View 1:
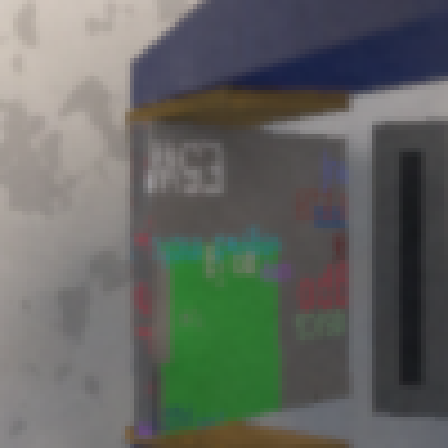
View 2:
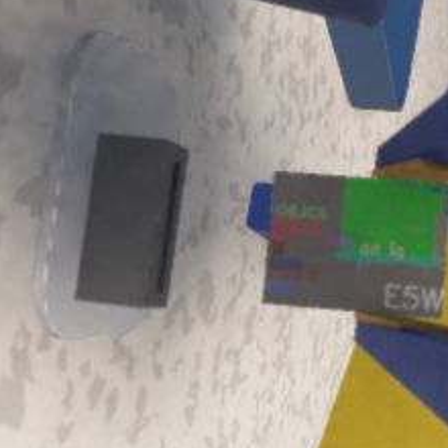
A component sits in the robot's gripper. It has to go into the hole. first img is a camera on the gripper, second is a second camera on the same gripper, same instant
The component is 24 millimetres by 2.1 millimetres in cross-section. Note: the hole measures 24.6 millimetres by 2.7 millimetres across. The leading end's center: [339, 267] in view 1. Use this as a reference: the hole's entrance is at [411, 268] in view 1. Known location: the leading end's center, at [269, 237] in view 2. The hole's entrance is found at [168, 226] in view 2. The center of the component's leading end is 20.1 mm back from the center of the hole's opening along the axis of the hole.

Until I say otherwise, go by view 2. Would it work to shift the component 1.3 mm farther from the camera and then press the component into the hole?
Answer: No. Swing the component's back end 3° closer to the camera, pivoting on its leading end. Then make that move, and guide it straight in.
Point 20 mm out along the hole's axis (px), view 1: [327, 267]
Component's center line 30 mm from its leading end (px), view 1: [156, 278]
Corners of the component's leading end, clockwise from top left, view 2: [274, 170], [277, 172], [264, 303], [261, 303]
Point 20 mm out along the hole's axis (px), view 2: [271, 237]
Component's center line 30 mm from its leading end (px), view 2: [435, 250]
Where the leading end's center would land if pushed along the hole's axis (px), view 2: [165, 225]
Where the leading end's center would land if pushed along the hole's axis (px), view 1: [422, 268]
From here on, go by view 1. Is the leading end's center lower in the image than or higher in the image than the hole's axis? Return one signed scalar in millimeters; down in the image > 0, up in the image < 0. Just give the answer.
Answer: -0.1
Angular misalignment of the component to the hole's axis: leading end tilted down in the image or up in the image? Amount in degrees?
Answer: Up, 2°
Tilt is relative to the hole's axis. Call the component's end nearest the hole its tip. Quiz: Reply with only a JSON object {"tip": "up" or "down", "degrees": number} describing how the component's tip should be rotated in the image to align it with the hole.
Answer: {"tip": "down", "degrees": 2}
